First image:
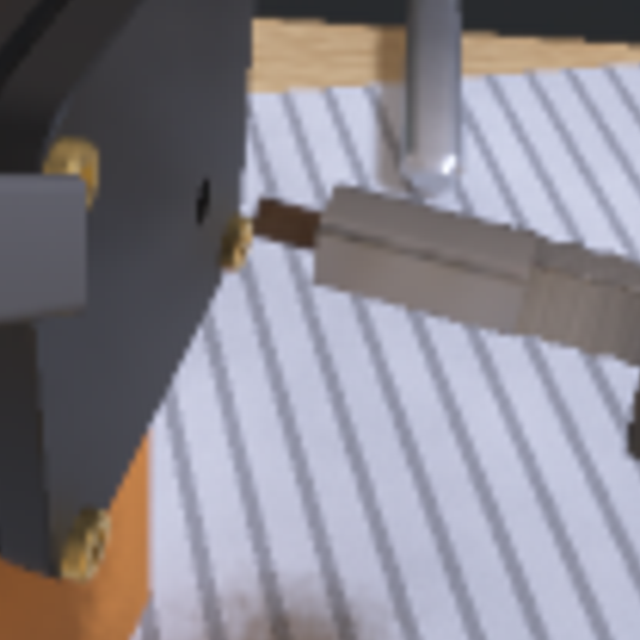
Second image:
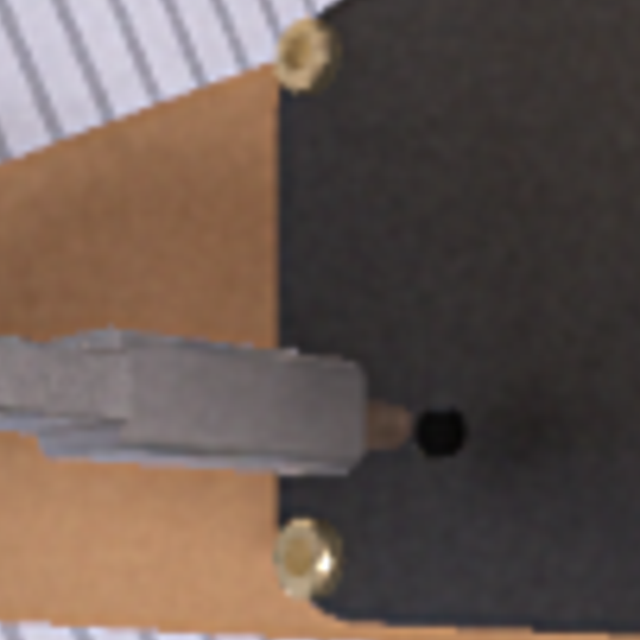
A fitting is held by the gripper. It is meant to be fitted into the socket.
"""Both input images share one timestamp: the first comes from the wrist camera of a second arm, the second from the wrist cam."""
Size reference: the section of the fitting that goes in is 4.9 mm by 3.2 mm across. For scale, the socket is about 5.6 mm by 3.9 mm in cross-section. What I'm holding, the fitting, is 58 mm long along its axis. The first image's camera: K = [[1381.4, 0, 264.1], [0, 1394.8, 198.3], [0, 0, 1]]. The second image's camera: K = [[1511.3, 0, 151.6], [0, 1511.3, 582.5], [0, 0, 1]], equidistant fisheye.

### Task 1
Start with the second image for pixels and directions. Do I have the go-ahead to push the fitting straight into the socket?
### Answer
Yes. It's lined up and straight, so guide it straight in.
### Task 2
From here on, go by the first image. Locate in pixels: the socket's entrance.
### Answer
[203, 202]
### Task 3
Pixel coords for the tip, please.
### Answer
[257, 216]
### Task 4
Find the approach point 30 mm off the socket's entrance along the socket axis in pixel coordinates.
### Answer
[478, 273]
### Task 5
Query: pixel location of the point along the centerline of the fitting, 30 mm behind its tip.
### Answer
[537, 288]
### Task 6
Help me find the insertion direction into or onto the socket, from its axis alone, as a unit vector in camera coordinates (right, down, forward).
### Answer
[-0.95, -0.24, 0.19]
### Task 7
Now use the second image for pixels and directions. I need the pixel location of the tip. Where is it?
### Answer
[387, 426]
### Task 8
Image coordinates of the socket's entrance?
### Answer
[439, 432]
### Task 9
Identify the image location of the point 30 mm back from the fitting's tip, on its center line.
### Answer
[64, 392]
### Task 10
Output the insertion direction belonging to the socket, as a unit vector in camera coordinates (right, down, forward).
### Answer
[0.79, 0.00, 0.62]
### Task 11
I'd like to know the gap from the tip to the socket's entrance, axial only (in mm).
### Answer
6.1 mm
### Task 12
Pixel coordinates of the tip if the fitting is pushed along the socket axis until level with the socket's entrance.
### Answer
[439, 432]
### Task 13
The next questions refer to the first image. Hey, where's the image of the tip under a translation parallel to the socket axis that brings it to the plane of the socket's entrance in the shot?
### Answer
[203, 202]
